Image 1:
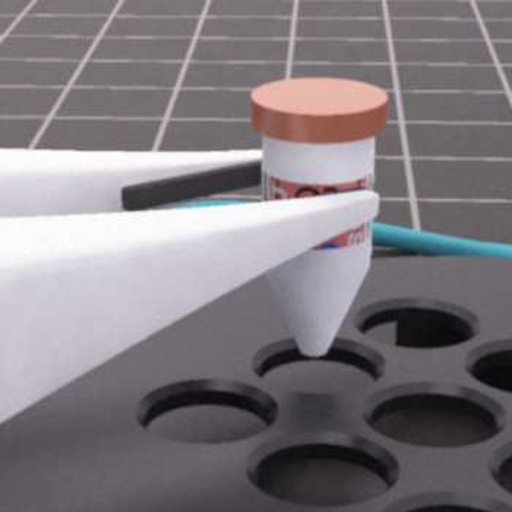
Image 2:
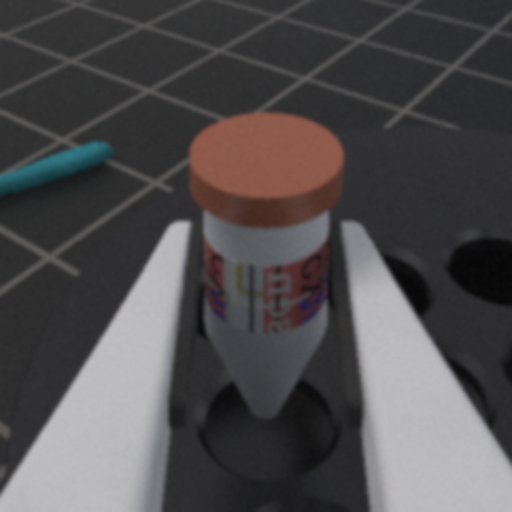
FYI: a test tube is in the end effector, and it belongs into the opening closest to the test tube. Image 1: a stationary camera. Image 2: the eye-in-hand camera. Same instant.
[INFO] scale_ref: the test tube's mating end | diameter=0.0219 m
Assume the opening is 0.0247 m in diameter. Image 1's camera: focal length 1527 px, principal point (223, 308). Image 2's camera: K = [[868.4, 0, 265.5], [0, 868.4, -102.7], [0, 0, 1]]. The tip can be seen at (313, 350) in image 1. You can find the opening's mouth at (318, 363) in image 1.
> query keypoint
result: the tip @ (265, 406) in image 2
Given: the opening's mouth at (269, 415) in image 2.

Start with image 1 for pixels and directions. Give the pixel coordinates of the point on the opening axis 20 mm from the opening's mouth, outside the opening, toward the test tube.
(320, 274)
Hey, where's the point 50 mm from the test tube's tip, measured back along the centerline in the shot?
(318, 116)
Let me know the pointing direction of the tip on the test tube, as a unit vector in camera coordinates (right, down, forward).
[0.00, 0.92, 0.40]
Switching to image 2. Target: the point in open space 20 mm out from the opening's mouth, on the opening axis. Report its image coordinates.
(269, 327)
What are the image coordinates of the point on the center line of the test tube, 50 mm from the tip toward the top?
(266, 173)
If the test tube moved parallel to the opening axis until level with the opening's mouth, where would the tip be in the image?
(265, 418)
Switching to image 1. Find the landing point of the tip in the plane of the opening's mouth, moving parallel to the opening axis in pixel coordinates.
(313, 363)
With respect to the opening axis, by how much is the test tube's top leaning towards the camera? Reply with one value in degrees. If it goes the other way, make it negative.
0
